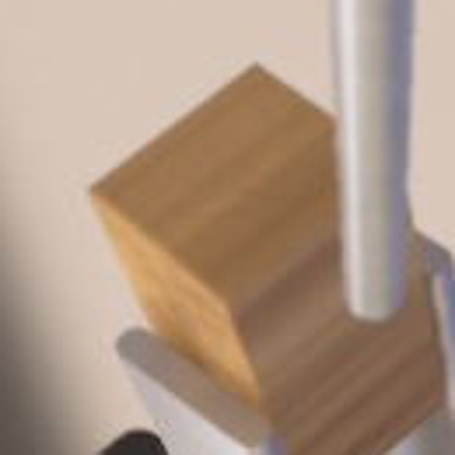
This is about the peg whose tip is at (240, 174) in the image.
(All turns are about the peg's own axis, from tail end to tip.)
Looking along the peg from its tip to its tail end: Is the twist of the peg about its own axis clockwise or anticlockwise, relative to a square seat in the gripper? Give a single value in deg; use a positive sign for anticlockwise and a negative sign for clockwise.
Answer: -4.1
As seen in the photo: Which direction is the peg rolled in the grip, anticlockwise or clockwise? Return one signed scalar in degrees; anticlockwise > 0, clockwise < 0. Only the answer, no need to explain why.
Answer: -4.1
